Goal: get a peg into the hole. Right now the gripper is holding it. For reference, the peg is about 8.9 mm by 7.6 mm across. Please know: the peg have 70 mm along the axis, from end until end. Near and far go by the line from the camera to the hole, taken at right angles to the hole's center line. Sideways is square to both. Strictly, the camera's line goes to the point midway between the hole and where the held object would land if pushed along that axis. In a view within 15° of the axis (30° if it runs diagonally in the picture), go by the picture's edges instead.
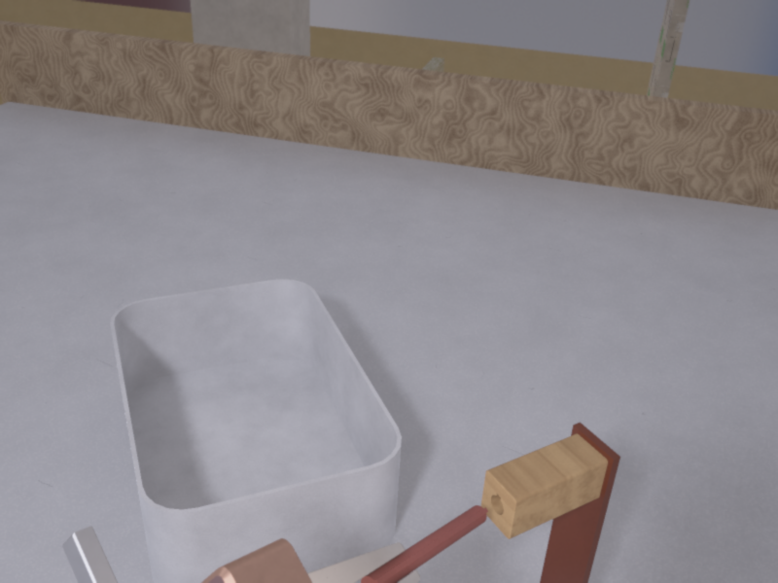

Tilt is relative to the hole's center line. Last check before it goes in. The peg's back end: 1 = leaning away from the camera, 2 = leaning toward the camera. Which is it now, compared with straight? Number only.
2

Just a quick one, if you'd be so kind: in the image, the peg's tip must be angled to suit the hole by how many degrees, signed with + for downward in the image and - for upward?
+6.0°

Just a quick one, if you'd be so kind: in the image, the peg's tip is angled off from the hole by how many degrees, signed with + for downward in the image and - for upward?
-6.0°

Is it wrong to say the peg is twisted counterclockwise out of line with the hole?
Yes
